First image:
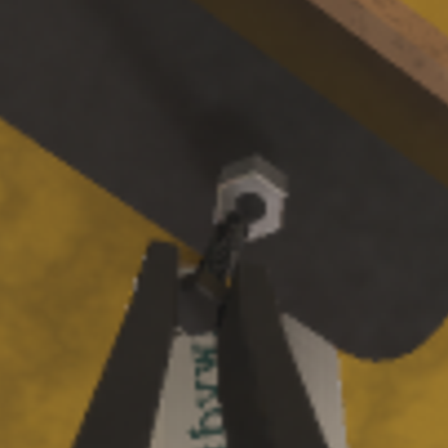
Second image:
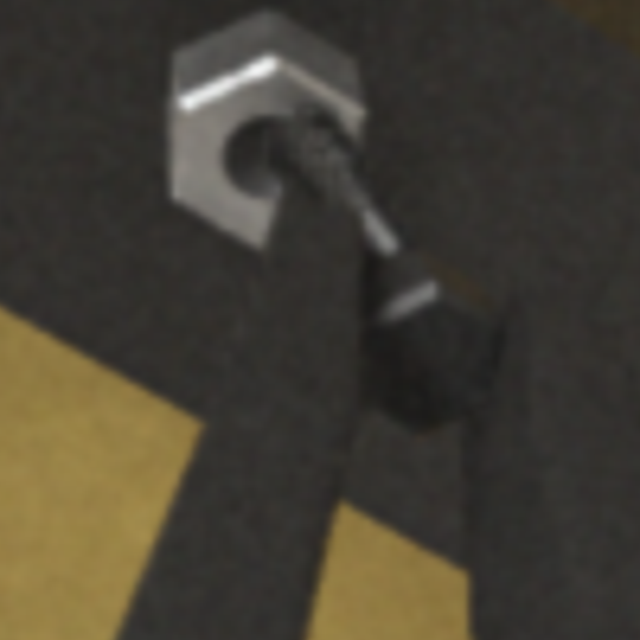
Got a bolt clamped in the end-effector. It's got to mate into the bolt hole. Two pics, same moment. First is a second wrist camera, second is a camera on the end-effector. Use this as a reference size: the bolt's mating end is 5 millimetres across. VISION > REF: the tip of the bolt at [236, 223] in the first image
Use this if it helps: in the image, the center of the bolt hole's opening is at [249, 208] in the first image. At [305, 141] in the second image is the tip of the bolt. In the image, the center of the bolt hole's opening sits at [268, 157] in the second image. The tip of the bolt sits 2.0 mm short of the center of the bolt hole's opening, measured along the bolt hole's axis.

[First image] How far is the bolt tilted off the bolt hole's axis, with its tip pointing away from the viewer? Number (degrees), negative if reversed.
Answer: -1.5
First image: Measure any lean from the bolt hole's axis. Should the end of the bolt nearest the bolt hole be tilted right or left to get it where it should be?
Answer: left
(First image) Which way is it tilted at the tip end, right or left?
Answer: right
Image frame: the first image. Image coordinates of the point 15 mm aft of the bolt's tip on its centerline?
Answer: [215, 267]
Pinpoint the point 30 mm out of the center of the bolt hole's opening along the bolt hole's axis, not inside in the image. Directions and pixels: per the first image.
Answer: [239, 298]
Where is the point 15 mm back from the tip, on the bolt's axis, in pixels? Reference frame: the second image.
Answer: [365, 252]
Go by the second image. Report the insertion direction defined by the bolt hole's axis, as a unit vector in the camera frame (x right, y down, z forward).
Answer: [-0.12, -0.45, 0.88]
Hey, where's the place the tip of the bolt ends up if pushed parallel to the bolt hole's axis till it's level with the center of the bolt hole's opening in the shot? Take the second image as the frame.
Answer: [303, 126]
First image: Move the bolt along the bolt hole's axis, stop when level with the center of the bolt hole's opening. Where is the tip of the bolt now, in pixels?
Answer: [236, 218]
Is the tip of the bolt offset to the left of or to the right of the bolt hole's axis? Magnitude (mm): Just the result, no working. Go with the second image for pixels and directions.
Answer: 2.2 mm right
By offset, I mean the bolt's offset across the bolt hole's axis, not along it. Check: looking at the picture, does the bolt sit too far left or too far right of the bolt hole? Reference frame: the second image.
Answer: Too far right
